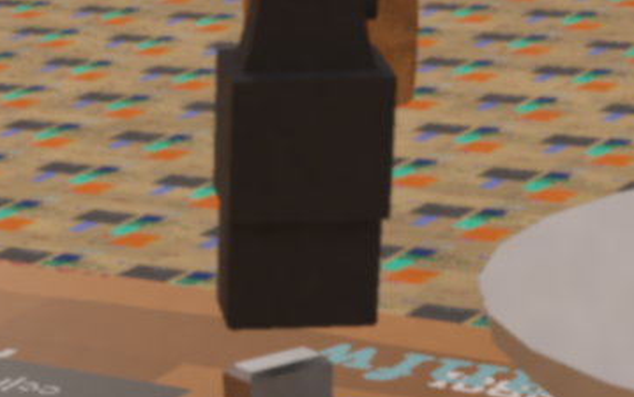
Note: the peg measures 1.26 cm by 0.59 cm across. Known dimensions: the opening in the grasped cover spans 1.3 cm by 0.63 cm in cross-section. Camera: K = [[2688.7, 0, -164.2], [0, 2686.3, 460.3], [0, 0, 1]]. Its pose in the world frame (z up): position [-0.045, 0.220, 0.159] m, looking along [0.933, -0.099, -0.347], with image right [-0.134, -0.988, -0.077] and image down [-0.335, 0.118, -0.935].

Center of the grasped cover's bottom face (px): (295, 312)
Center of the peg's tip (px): (277, 359)
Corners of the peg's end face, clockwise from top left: (233, 364), (302, 346), (321, 354), (251, 372)
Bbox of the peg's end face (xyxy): [233, 346, 321, 372]
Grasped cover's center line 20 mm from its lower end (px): (301, 157)
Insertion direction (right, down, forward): [0.08, 0.93, 0.35]
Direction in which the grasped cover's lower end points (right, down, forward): [0.03, 0.92, 0.40]
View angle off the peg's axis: 71 degrees
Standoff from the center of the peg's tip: 6.2 mm
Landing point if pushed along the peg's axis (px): (296, 359)
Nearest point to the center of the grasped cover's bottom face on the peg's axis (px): (276, 312)
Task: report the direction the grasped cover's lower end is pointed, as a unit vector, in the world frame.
[0.06, 0.04, -1.00]
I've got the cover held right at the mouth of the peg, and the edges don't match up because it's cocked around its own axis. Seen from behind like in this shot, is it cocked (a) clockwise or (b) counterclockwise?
a
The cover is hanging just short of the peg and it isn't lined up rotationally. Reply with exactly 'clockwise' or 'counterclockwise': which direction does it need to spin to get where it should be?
counterclockwise
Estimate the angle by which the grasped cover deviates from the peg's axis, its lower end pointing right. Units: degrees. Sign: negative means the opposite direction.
-3
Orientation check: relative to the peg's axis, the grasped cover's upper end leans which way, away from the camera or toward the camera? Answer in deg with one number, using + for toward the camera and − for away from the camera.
3
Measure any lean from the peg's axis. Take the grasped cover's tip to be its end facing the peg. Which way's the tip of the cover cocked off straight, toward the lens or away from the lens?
Away
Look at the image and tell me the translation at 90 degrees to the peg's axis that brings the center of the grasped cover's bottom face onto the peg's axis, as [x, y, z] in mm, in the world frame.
[1.0, 2.1, 0.0]
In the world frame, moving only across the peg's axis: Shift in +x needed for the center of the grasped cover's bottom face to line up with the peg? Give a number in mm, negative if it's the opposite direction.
1.0
